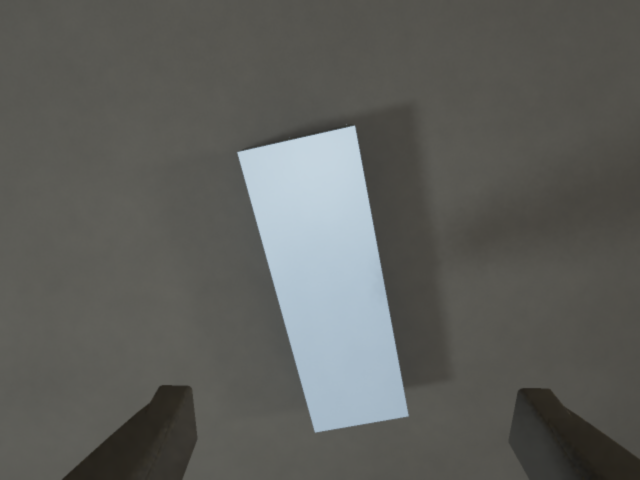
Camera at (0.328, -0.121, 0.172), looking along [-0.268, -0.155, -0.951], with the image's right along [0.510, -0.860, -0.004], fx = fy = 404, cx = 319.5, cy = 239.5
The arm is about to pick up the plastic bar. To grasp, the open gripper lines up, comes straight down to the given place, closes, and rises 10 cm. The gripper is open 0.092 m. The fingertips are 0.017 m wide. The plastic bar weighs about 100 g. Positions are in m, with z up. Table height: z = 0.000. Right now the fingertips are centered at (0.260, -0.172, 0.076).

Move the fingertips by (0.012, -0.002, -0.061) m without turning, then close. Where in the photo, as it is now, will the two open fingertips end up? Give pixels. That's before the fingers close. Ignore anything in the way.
(254, 292) and (470, 294)

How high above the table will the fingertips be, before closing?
0.015 m

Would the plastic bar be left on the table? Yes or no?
No

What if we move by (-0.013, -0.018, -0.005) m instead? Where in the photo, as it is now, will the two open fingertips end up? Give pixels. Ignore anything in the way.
(233, 452) and (523, 455)

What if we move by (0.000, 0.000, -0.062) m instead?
(237, 311) and (448, 313)

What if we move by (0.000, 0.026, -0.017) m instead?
(138, 341) and (424, 343)

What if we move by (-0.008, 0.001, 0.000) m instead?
(180, 430) and (492, 433)
